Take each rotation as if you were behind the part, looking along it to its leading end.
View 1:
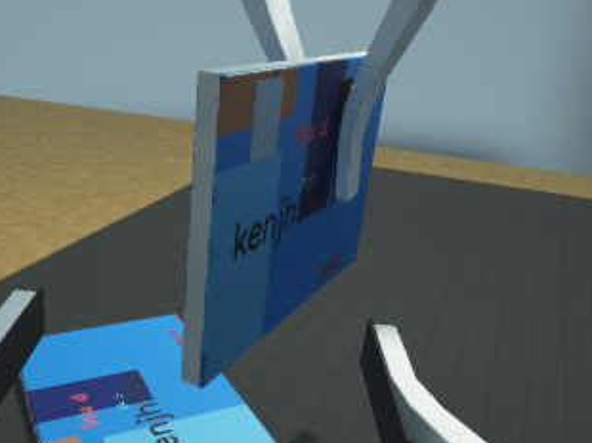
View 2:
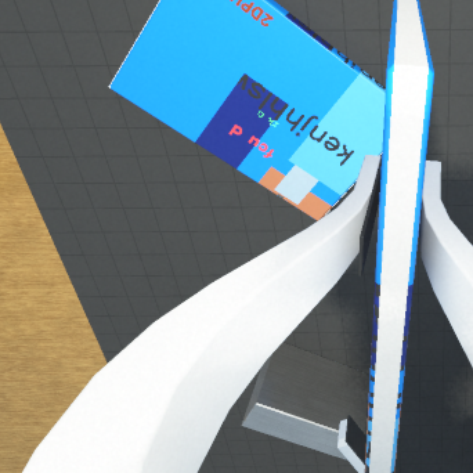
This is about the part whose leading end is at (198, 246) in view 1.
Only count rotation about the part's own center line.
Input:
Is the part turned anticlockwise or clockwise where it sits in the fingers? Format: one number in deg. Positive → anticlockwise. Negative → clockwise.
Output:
4.6
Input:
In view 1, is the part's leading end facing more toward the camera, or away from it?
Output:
toward
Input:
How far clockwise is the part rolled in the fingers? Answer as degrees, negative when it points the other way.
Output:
-4.6
